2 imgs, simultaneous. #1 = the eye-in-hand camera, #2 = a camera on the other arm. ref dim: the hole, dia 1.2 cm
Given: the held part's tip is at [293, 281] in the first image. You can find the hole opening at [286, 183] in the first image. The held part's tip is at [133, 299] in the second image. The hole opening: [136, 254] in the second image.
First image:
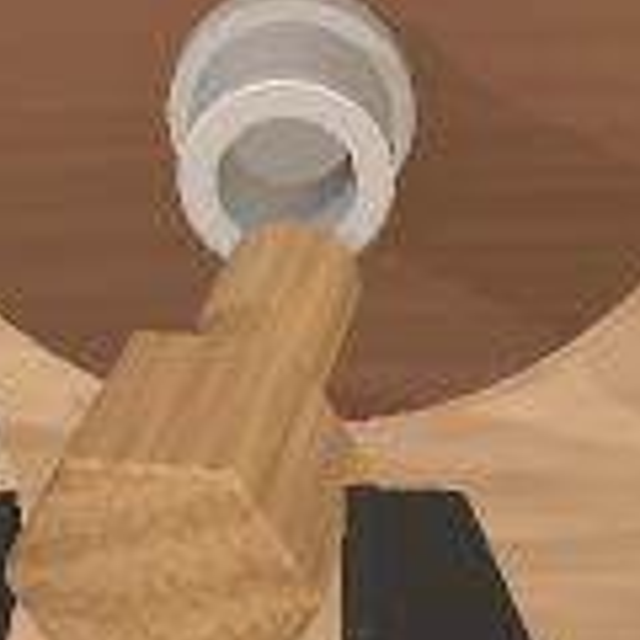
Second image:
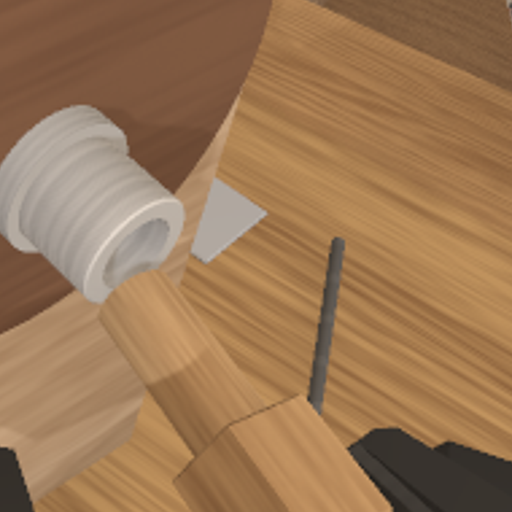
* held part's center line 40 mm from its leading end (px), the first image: [177, 544]
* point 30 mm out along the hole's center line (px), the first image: [273, 353]
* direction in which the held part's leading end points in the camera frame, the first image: [0.19, -0.48, 0.86]
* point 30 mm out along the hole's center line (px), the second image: [295, 402]
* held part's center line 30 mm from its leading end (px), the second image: [254, 463]
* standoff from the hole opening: 1 mm
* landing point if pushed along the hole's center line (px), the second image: [127, 293]
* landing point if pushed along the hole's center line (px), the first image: [293, 274]
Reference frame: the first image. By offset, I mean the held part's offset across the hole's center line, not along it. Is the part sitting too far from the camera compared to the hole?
Yes
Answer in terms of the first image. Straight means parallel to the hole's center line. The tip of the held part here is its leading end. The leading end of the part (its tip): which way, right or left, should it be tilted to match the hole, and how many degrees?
Left, 10°
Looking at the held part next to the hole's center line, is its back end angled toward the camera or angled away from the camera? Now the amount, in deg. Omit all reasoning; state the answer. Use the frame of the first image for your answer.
away, 2 deg
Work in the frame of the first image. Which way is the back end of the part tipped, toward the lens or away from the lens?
Away from the lens
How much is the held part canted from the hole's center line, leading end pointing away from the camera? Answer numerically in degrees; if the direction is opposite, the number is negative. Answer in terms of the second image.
5
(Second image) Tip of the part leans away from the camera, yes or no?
Yes
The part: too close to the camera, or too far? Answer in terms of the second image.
Too far
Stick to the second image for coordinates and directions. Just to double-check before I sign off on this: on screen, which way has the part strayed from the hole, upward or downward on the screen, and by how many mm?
Downward, 5 mm
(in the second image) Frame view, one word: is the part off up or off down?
down
